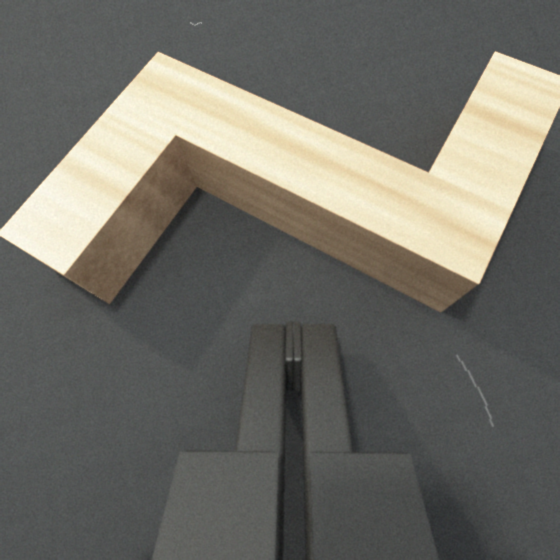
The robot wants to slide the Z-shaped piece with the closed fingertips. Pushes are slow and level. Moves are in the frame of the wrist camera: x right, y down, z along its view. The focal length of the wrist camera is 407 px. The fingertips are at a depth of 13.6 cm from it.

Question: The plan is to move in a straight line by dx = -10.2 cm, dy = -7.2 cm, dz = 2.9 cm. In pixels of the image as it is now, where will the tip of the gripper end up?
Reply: (39, 148)

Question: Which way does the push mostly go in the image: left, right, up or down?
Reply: left

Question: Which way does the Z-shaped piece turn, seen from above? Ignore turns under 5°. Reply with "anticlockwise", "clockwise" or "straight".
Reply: clockwise
